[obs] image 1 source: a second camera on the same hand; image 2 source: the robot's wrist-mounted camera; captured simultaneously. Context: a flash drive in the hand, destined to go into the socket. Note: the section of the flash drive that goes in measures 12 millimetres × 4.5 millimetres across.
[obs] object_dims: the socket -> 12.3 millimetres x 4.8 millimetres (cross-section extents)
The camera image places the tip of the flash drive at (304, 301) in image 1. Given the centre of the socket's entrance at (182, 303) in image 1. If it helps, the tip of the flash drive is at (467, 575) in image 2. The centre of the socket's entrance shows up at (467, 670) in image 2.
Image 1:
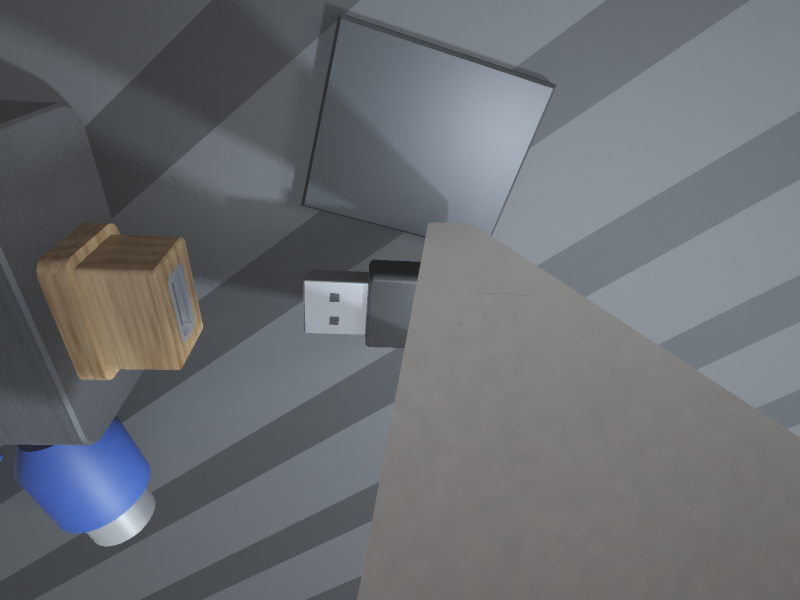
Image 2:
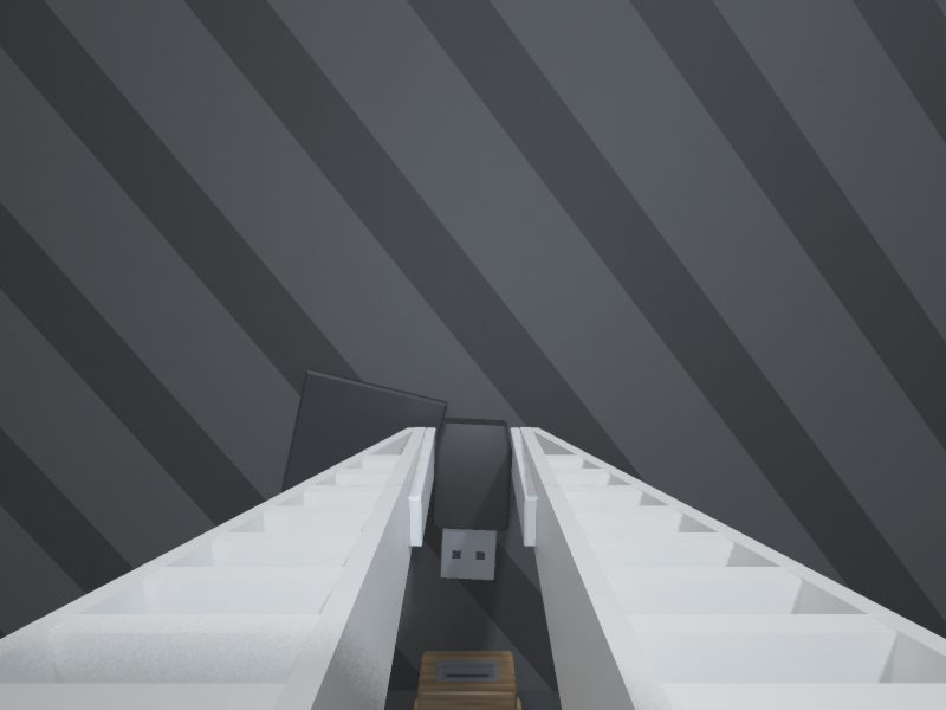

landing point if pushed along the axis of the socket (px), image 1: (185, 298)
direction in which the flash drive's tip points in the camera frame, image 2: [-0.05, 0.99, 0.10]
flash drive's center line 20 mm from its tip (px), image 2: (471, 488)
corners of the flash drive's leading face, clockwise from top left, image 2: (441, 569), (493, 571), (494, 581), (440, 578)
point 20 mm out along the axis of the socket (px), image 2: (467, 588)

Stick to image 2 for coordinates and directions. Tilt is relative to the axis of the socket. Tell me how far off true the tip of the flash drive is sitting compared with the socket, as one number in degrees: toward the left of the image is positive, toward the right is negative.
3°

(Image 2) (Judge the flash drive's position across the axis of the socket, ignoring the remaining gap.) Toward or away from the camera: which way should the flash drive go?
Toward the camera

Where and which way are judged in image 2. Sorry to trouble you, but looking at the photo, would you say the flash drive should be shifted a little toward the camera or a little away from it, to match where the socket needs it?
toward
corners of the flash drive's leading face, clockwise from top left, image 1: (305, 268), (306, 320), (304, 333), (303, 280)

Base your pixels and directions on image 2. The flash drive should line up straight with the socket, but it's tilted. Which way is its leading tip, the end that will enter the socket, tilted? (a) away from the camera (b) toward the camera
b

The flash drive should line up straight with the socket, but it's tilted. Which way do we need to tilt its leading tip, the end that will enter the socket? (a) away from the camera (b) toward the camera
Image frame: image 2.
a
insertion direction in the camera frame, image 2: [0.00, 0.99, 0.15]
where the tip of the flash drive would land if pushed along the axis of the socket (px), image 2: (467, 665)

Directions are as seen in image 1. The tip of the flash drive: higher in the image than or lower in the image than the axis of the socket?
higher

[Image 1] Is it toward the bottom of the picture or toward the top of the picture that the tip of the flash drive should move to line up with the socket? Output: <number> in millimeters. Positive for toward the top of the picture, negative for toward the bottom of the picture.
-0.9

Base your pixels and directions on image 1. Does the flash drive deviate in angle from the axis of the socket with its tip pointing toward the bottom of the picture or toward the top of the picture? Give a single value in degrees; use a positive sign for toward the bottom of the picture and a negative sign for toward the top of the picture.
-1
